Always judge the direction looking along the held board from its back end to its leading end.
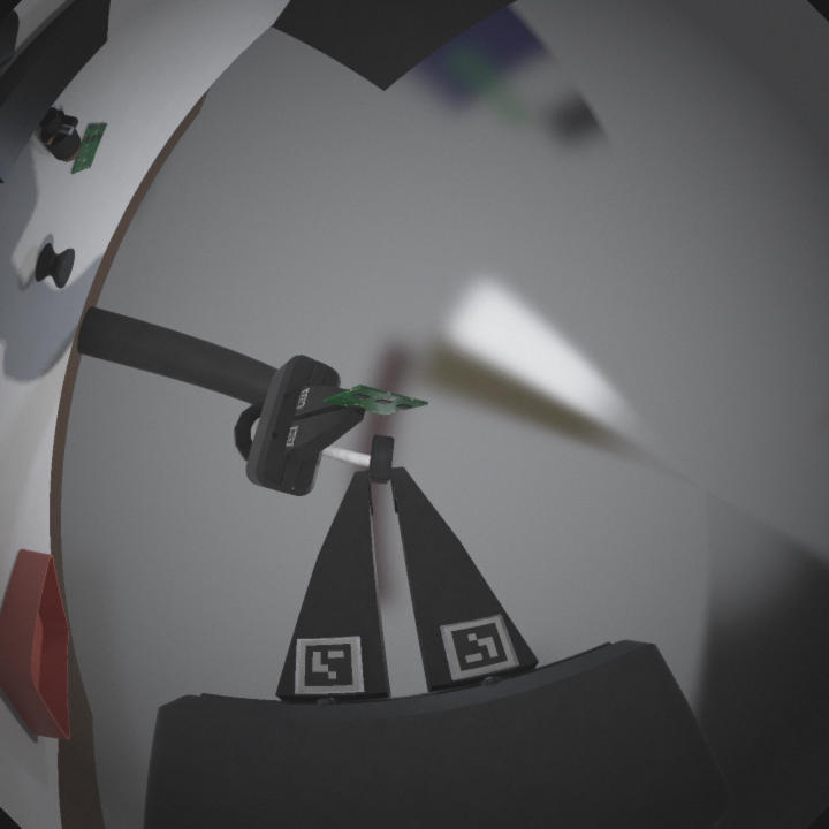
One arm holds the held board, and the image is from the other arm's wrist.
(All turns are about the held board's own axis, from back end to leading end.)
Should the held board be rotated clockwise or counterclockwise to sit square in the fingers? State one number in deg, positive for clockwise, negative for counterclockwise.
-9.0

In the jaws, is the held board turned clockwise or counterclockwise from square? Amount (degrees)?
clockwise, 9.0 degrees
